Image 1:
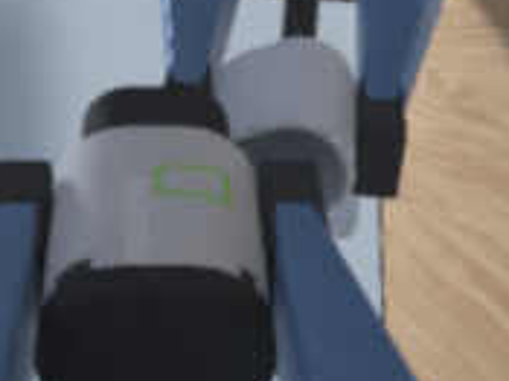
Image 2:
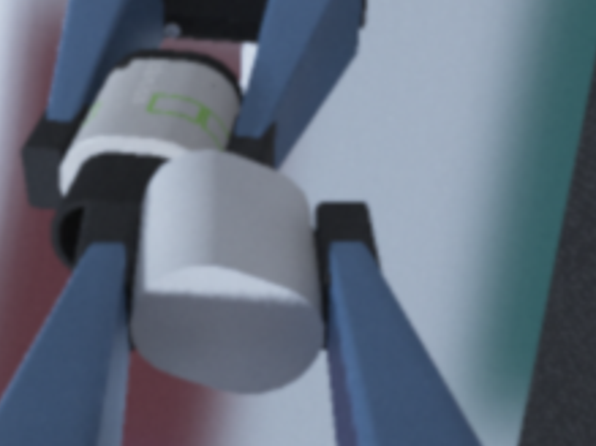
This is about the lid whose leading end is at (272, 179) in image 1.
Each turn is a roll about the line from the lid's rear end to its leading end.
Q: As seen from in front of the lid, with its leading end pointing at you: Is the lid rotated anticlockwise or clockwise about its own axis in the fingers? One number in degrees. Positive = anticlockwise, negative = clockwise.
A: 25
